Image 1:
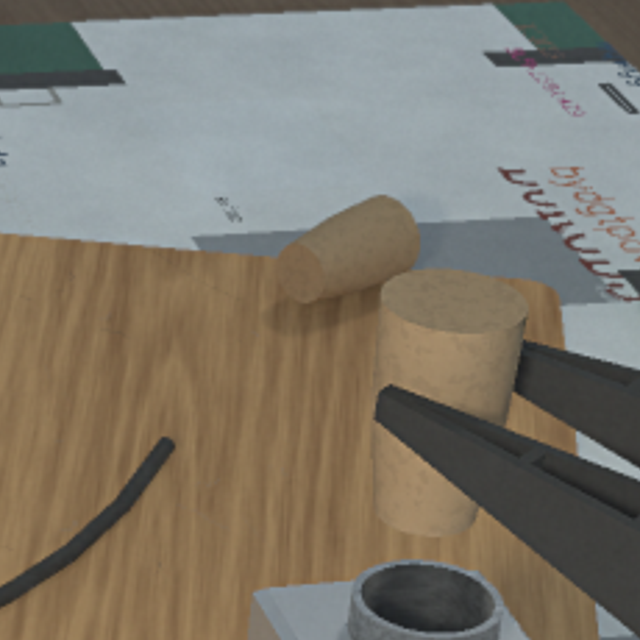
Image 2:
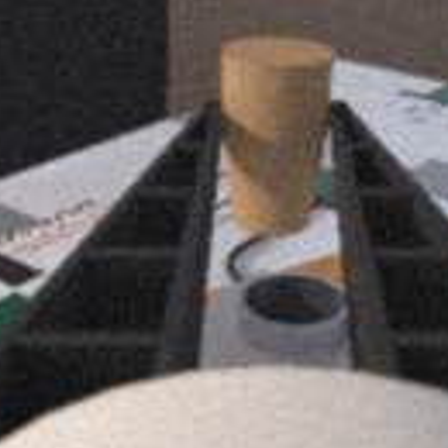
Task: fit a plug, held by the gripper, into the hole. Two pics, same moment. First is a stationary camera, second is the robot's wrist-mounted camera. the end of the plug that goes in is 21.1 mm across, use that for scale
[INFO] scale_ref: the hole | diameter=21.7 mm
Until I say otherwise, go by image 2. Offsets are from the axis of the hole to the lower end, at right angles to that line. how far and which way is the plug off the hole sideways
5.7 mm left
